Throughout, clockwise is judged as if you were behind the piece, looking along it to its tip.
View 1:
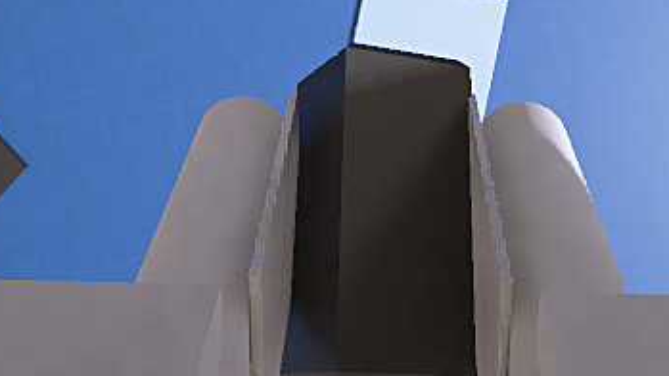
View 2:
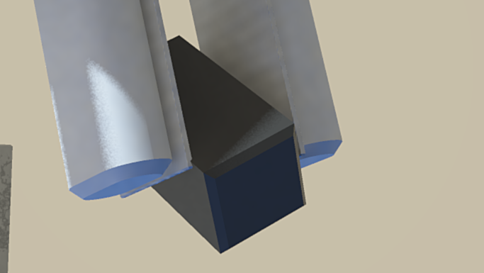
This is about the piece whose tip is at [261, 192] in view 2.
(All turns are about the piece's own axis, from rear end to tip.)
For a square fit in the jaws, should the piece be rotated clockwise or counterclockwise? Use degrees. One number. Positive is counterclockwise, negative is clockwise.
25
